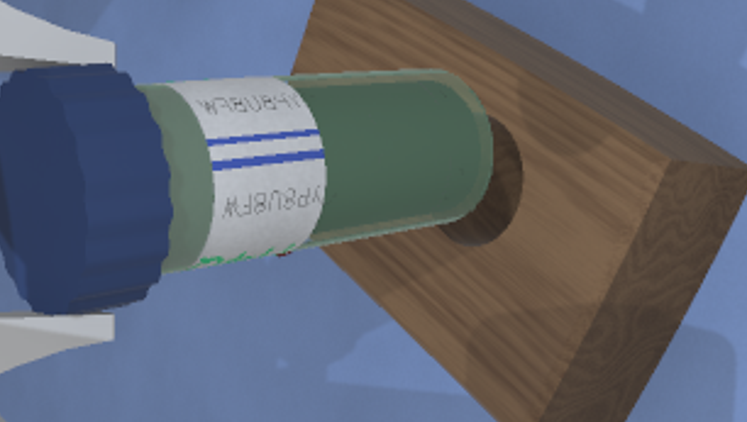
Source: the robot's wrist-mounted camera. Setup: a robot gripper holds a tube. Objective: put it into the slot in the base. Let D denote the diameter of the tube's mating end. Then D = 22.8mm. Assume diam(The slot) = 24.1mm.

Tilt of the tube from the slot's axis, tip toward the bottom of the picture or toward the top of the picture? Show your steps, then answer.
Tip at (440, 145)
50 mm back along its center line: (146, 180)
If it were straight, that would be at (144, 121)
The difference has a component of 58.2 px toward the bottom of the picture
At about 8.4 px/mm, that's 58.2 / 8.4 = 6.9 mm
Its tail end leans asin(6.9 / 50) = 8° that way, so its tip points toward the top of the picture
Final answer: Up

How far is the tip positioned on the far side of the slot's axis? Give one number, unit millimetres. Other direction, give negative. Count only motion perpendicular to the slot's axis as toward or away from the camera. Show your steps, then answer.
Tip at (440, 145), slot at (471, 179)
Gap along the axis ≈ 27.0 mm
Pushed straight in, it lands at (549, 156)
Its miss has a component of 76.2 px to the near side
Scale that way ≈ 4.36 px/mm
Offset = 76.2 / 4.36 = 17.5 mm
Final answer: -17.5

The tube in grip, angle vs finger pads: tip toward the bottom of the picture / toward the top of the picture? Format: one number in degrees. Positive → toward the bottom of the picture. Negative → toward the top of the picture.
-8

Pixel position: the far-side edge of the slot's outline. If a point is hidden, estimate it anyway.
(425, 175)

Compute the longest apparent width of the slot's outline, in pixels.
134 px

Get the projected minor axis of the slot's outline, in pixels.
98 px

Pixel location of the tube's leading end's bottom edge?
(441, 213)

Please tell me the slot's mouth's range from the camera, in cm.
18.1 cm

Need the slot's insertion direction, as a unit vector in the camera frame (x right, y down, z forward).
[0.87, 0.00, 0.49]

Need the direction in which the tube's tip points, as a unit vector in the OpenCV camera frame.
[0.86, -0.14, 0.48]
